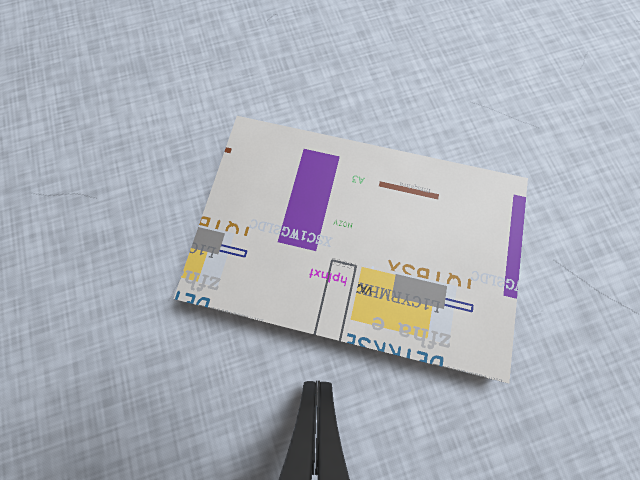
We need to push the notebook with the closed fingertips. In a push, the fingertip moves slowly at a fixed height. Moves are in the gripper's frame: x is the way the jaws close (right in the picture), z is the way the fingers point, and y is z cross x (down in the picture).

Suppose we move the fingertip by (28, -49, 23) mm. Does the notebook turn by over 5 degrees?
Yes

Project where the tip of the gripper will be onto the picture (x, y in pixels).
(389, 250)

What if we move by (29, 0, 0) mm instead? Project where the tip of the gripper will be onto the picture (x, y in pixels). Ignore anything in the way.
(393, 389)

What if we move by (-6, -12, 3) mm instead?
(302, 351)

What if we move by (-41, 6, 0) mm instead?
(210, 395)
